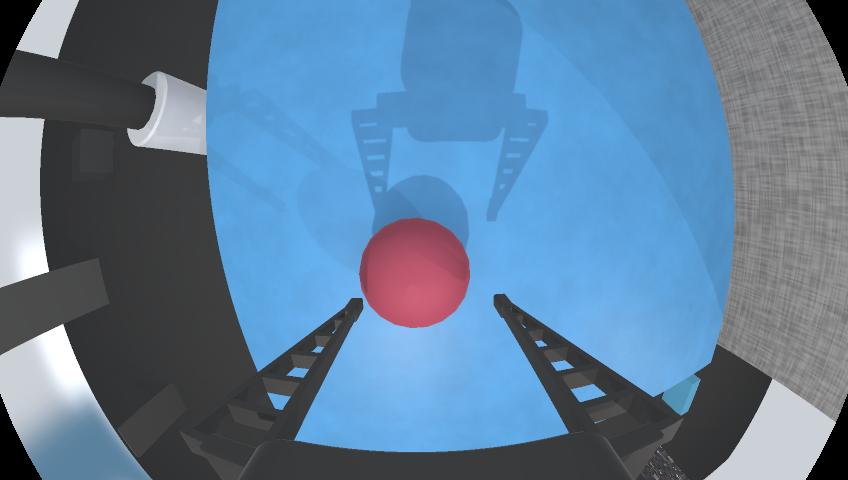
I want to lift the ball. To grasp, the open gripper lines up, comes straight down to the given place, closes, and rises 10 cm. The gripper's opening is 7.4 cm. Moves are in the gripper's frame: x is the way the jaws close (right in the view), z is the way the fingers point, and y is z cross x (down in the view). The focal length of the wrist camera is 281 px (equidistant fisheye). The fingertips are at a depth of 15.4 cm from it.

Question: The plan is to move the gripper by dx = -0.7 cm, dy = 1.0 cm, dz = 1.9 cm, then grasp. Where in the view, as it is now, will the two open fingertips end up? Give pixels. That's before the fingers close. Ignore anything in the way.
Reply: (359, 307) and (474, 304)

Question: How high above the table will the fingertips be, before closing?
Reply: 5.0 cm

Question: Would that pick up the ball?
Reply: No
